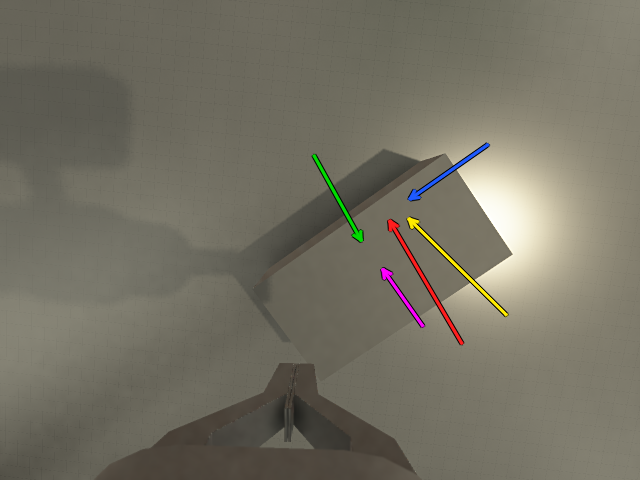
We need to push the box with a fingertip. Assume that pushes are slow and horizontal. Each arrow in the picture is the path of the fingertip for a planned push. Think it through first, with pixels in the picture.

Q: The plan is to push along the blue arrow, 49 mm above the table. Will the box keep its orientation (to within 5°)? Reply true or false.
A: Center of mass: [374, 262]
Path: [487, 144] to [410, 198]
Looking along the push, its line passes 22 mm right of the center of mass.
Pushing on the right turns it counterclockwise.
Answer: false
